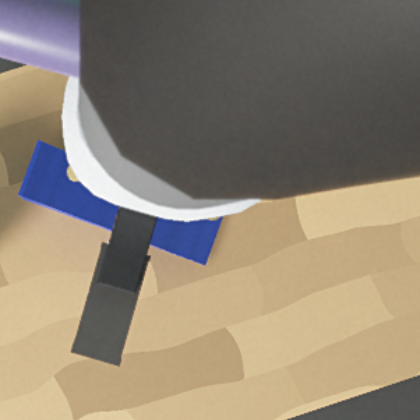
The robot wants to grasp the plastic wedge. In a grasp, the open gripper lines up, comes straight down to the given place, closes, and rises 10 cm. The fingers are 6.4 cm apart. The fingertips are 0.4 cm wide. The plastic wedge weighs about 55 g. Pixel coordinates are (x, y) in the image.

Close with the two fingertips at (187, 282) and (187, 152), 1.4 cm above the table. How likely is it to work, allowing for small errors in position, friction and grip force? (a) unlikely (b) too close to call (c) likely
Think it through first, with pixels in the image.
Way in: clear.
Between the pads: nothing. They close 0.2 cm short of it.
Answer: a
